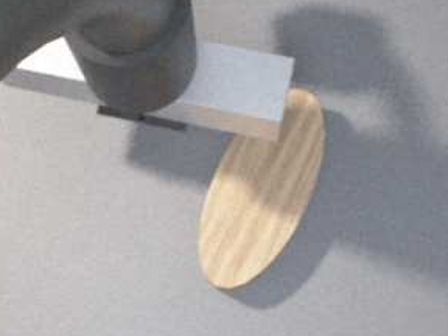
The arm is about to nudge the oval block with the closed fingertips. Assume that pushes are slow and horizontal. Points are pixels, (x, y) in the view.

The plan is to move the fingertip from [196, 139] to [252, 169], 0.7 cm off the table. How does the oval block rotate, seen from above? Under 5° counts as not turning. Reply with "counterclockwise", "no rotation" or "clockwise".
clockwise

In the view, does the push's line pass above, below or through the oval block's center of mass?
Above it

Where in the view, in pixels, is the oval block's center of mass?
[261, 191]

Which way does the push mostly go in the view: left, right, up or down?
right
